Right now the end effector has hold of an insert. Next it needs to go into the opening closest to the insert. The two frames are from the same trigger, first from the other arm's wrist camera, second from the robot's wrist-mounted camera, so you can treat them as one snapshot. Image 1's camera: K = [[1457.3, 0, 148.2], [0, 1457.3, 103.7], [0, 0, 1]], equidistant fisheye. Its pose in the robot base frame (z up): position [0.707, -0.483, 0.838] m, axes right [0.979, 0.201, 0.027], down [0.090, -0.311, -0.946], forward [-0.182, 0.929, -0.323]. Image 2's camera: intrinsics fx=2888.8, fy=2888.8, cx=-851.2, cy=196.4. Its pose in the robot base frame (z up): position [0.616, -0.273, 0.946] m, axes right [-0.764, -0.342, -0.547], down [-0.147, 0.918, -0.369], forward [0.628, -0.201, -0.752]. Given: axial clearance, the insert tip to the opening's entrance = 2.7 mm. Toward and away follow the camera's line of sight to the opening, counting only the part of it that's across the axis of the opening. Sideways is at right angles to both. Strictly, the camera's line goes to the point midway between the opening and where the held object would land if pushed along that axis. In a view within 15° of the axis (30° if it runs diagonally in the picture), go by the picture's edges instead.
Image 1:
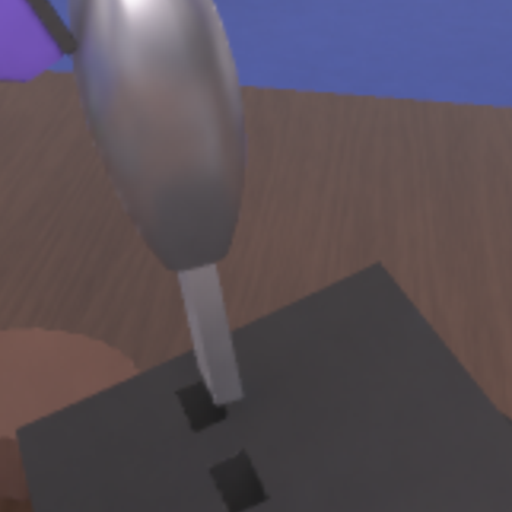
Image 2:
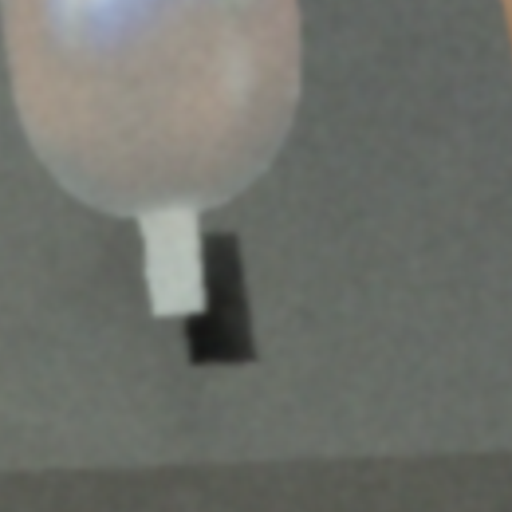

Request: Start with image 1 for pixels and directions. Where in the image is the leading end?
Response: x=221, y=384
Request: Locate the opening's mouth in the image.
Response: x=201, y=403
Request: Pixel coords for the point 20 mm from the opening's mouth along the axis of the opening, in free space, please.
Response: x=139, y=270
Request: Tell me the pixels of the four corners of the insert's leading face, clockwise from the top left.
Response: x=200, y=371, x=225, y=363, x=242, y=398, x=216, y=405
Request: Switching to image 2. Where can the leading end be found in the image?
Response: x=170, y=258
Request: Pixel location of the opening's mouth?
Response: x=213, y=297
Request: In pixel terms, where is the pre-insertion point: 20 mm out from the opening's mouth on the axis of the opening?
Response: x=264, y=174
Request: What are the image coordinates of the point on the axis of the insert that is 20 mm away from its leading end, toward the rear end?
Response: x=158, y=136
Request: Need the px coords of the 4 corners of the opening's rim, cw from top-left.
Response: x=171, y=235, x=237, y=232, x=257, y=362, x=190, y=365
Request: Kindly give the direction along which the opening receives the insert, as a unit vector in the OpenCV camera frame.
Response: [0.17, 0.43, 0.89]
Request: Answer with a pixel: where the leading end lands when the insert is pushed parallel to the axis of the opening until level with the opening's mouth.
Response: x=165, y=273
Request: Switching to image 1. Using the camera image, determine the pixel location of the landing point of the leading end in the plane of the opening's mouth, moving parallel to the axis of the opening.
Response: x=228, y=401
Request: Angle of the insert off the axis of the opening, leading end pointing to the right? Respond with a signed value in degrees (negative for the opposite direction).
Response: -10
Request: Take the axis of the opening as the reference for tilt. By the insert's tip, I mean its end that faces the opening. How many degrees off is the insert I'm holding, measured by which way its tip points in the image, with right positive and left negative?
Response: -10°
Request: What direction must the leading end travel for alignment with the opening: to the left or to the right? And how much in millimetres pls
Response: Left, 3.1 mm
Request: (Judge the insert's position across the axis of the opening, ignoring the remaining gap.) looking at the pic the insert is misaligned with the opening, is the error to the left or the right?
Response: to the right
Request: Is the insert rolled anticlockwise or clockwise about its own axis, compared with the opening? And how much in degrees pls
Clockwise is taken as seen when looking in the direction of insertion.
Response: 0 deg
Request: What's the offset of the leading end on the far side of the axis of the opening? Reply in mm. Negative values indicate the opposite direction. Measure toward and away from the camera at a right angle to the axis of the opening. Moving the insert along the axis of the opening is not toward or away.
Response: -2.0
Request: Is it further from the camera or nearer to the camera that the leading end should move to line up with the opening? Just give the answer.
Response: Further
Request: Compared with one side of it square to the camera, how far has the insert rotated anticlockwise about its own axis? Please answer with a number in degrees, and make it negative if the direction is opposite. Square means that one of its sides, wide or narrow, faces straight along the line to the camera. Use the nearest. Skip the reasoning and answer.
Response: 7
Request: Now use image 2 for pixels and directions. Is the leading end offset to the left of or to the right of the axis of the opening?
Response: Left
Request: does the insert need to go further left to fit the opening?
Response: no
